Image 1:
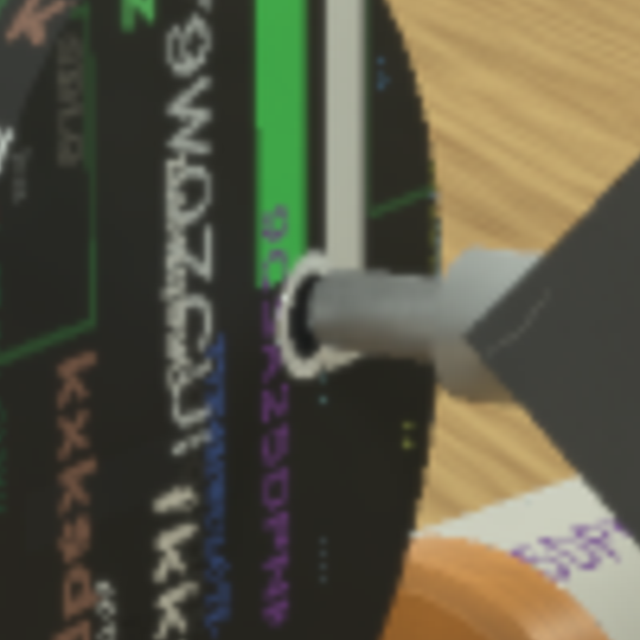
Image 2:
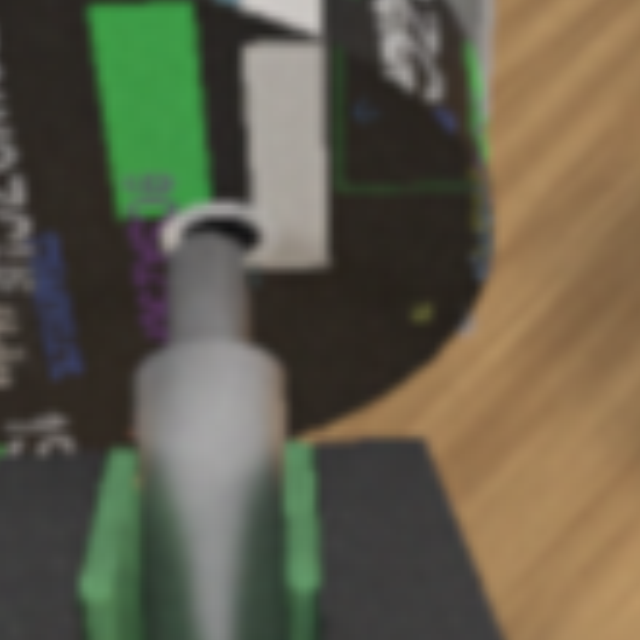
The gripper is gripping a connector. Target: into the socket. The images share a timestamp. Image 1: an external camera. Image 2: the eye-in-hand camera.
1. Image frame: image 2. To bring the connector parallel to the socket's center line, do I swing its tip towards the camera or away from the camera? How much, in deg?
0°
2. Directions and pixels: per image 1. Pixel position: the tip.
(320, 307)
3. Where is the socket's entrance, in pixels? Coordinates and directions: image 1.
(309, 315)
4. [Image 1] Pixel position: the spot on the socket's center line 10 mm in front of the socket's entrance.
(440, 330)
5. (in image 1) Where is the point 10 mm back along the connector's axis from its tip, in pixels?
(453, 322)
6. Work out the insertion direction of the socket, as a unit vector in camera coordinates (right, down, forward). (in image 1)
[-0.86, -0.16, 0.48]
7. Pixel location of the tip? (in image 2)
(206, 247)
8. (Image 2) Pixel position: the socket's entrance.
(220, 237)
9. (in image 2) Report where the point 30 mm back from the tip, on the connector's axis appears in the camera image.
(217, 622)
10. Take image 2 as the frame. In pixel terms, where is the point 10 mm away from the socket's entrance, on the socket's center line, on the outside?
(224, 354)
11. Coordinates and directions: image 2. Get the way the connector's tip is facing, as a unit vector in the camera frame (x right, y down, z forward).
[-0.07, -0.87, 0.48]
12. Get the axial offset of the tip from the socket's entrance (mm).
1.5 mm
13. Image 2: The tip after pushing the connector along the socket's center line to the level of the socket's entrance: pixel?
(205, 230)
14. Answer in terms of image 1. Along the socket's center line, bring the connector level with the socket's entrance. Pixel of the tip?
(301, 305)
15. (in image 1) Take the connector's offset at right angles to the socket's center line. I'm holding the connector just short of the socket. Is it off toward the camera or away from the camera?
It's off toward the camera.
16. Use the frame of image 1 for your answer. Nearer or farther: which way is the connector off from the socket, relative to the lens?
Nearer
